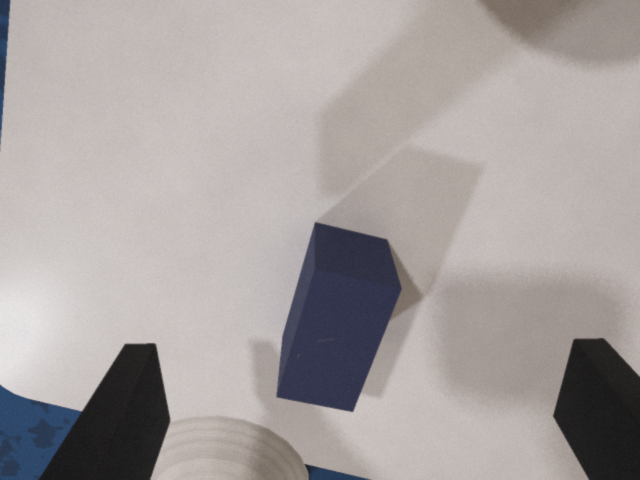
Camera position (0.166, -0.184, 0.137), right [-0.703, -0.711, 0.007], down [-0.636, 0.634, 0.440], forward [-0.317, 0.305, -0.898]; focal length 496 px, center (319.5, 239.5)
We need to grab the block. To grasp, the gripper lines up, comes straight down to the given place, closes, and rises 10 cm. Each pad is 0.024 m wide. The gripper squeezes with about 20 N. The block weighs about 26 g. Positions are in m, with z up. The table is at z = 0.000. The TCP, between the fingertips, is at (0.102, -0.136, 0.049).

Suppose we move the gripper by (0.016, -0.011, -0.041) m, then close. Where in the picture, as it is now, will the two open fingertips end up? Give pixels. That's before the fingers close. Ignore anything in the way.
(182, 232) and (502, 228)

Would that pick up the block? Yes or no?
Yes
